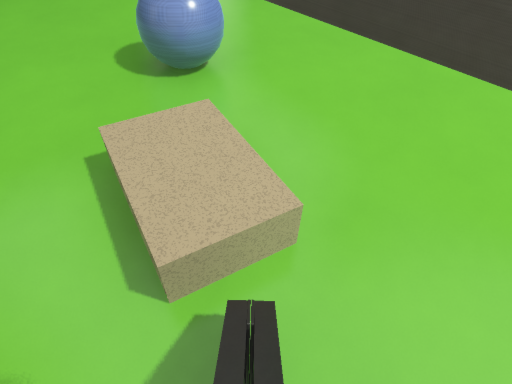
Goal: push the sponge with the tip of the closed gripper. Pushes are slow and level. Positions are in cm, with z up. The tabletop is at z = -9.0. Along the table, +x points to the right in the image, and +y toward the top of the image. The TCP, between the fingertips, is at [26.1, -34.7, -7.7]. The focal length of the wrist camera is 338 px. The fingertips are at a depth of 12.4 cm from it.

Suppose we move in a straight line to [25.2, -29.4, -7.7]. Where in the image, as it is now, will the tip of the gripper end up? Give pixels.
[233, 216]

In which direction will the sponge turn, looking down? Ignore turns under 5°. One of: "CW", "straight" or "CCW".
CCW

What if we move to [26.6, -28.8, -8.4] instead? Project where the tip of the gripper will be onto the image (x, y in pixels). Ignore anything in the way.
[262, 216]

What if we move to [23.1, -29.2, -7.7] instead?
[190, 212]
